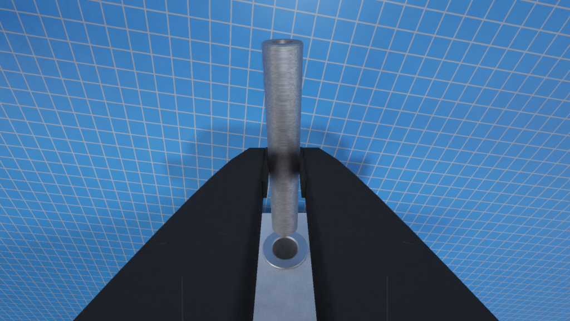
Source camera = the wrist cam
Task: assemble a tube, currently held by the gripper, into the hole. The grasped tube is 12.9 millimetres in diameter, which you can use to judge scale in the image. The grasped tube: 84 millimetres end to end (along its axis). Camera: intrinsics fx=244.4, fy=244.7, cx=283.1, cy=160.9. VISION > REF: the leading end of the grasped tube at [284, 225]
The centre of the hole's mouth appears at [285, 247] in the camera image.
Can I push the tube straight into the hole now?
Yes. It's lined up and straight, so push it straight in.
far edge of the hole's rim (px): [285, 236]
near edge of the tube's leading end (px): [284, 235]
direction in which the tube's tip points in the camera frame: [0.01, 0.82, 0.57]
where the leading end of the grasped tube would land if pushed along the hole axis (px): [284, 246]
